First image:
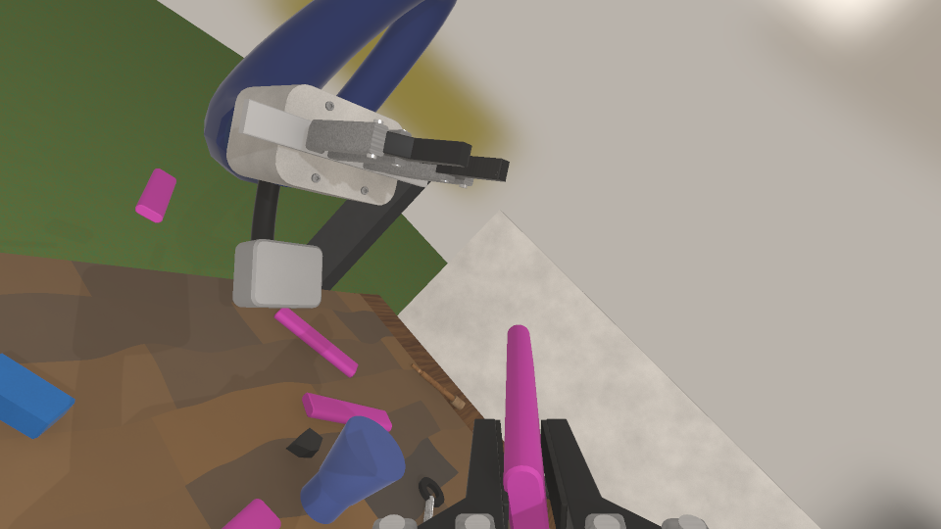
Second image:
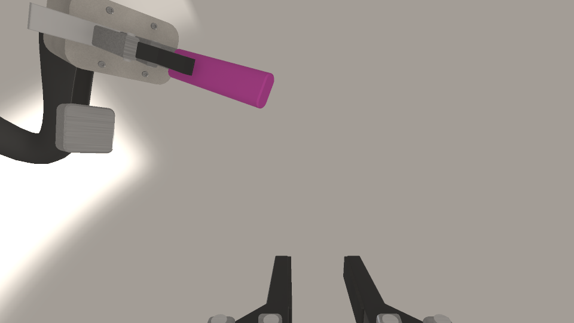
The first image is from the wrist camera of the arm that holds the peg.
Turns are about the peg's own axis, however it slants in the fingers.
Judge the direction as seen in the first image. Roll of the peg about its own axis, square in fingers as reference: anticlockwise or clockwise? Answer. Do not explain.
anticlockwise
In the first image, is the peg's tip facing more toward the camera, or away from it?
away
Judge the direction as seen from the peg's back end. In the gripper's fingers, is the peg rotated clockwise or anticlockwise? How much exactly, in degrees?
anticlockwise, 8.8°
